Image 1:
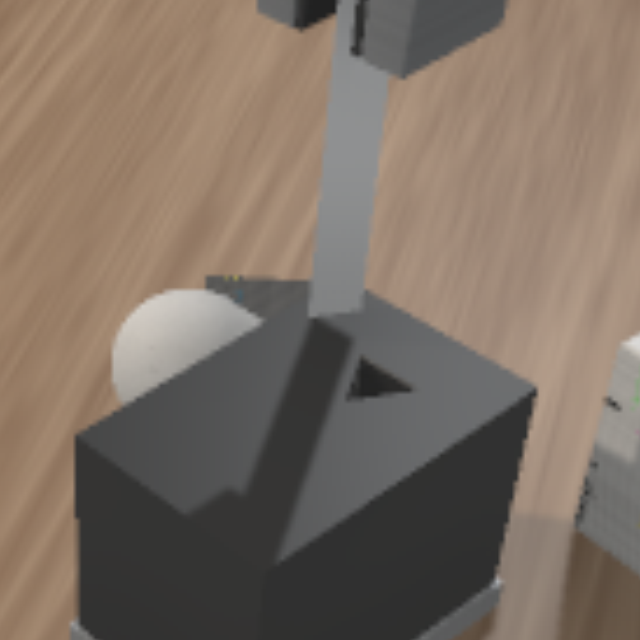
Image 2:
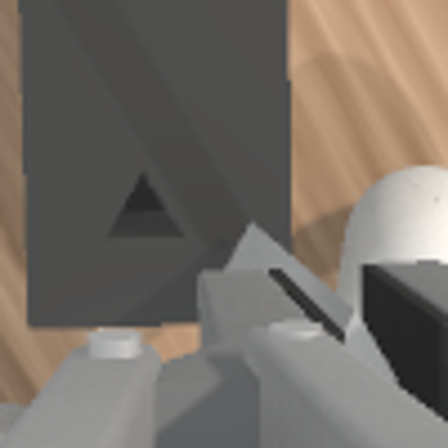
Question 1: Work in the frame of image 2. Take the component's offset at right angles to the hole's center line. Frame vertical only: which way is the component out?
Toward the bottom
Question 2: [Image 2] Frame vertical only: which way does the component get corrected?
Toward the top
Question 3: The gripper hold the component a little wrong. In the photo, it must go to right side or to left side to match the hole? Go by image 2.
Left side
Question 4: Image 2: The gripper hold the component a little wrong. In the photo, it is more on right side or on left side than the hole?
Right side
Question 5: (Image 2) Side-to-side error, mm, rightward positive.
16.9 mm
